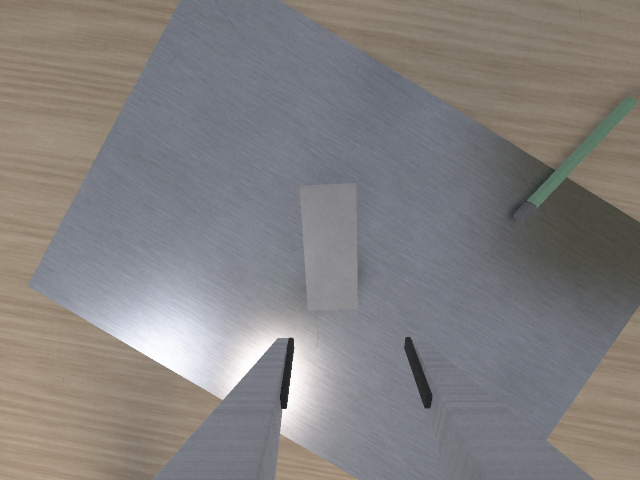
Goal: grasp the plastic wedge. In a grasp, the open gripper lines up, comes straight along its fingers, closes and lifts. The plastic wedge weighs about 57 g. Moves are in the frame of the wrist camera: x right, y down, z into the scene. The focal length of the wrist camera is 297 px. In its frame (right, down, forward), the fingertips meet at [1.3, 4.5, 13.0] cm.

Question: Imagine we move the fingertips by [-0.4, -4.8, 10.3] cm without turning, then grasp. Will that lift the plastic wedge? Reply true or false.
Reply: true

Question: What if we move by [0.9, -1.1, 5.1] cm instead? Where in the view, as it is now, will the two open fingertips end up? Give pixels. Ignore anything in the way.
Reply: [316, 294] and [395, 294]

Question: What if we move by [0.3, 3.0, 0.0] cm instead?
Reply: [301, 410] and [412, 409]

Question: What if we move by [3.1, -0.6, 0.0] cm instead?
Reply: [365, 328] and [476, 327]

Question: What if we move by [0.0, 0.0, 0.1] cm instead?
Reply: [294, 341] and [403, 340]
